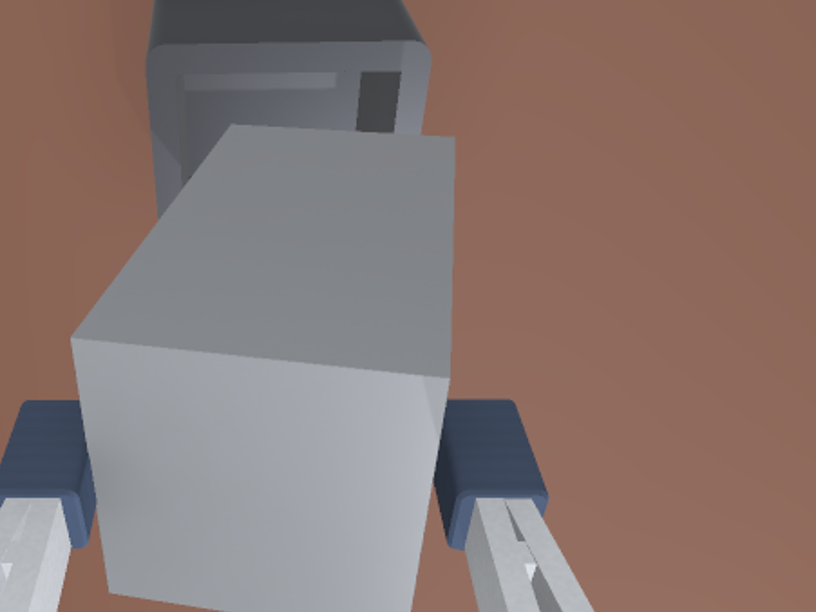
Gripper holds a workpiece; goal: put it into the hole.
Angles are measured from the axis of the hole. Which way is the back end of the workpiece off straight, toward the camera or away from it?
Toward the camera, by 10°.
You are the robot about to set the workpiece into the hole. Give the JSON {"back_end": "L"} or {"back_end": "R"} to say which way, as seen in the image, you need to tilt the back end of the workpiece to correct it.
{"back_end": "R"}
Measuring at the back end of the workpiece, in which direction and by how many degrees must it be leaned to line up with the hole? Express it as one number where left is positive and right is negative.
-12°
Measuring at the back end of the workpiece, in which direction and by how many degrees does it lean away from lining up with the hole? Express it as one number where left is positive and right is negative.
+12°
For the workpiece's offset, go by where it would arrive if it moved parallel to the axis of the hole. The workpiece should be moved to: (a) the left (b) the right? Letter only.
a
